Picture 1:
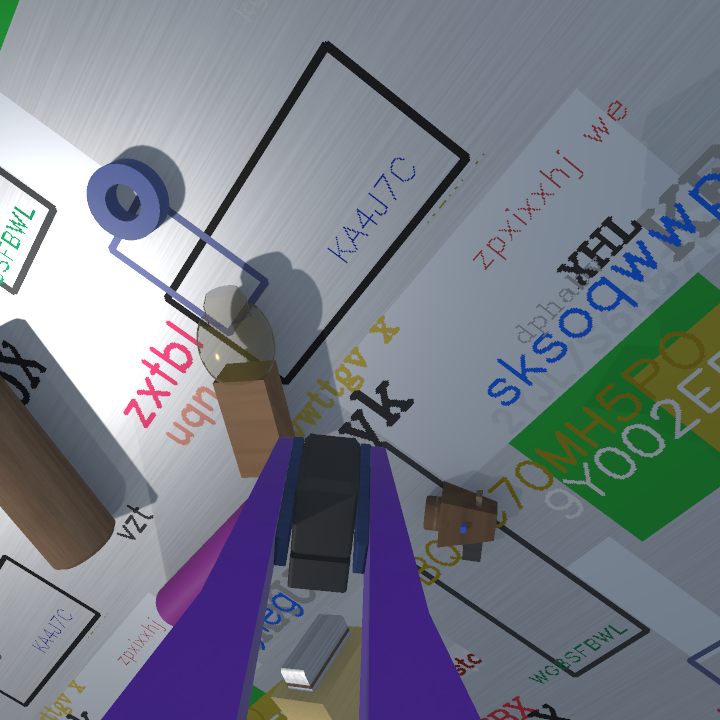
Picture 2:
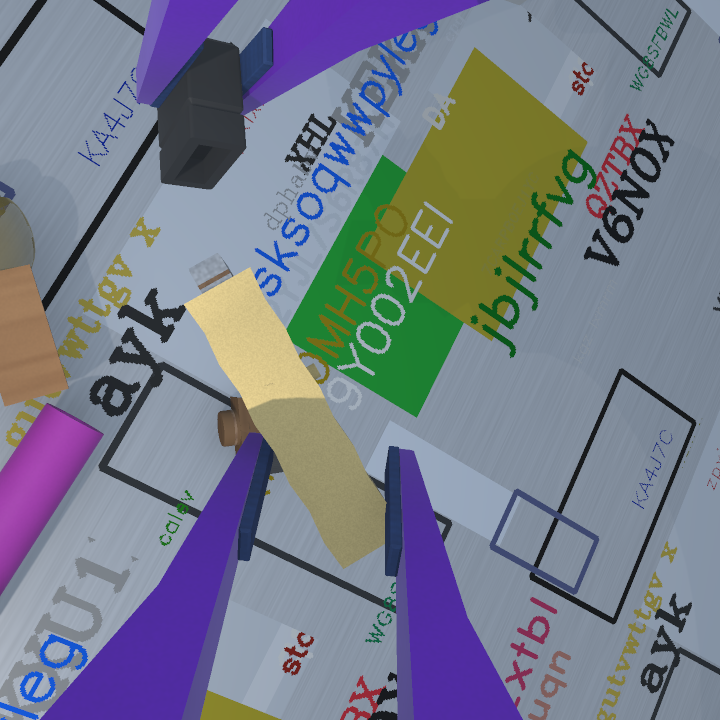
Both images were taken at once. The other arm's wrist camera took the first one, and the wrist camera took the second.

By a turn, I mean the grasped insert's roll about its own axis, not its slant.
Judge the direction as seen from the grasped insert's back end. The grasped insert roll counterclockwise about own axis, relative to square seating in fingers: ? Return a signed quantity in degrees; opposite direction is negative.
-5
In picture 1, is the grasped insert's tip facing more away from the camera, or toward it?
toward
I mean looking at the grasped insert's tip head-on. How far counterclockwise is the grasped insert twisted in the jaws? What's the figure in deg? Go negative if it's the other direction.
5
